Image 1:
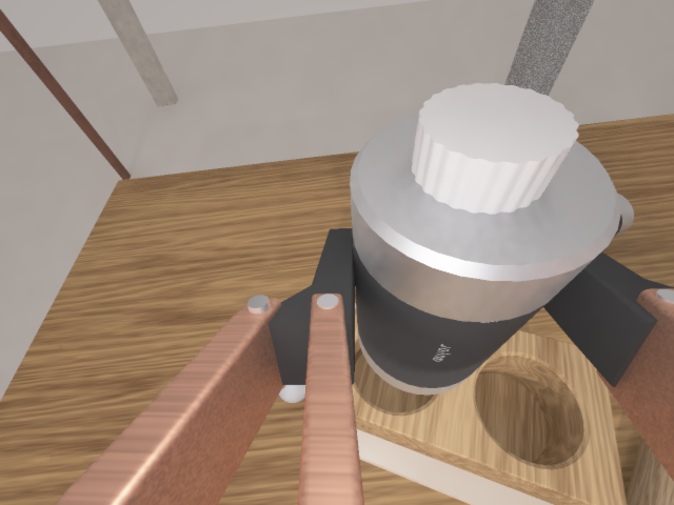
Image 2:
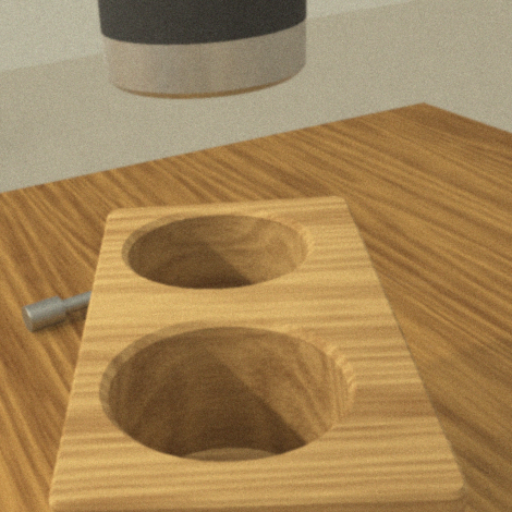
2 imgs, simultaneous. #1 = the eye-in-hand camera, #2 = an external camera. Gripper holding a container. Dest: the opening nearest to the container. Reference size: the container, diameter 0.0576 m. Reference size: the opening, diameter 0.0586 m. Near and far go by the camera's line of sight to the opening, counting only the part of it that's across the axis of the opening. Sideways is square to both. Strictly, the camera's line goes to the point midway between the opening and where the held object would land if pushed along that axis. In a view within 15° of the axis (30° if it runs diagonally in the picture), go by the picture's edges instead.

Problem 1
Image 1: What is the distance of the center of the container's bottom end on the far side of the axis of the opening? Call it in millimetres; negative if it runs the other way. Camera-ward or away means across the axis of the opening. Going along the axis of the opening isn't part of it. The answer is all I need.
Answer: -0.5
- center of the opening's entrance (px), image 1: (395, 362)
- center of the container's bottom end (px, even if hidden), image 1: (416, 332)
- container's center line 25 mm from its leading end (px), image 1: (424, 309)
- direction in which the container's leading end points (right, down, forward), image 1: [0.07, 0.59, 0.81]
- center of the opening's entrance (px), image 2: (216, 244)
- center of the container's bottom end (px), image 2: (205, 73)
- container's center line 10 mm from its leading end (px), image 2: (203, 38)
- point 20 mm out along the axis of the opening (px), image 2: (213, 186)
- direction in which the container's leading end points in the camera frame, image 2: [0.08, 0.89, 0.46]
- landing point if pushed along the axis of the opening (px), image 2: (214, 252)
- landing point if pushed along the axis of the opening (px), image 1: (404, 366)
